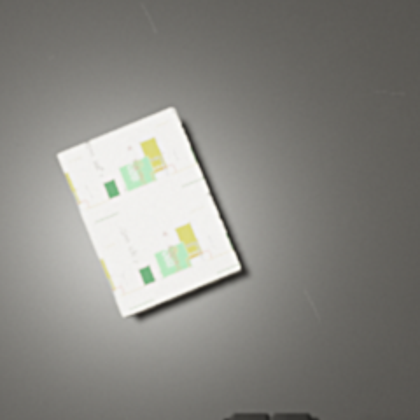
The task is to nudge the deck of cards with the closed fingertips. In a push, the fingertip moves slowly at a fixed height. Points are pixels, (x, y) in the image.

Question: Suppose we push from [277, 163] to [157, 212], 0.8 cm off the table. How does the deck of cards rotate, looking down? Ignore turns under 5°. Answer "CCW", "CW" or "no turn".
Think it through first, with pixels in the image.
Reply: In the image, it goes mostly left.
The center of mass is at [152, 214].
The push's line passes through the center of mass.
Pushing left, through the center of mass, slides it with almost no turn.
Answer: no turn
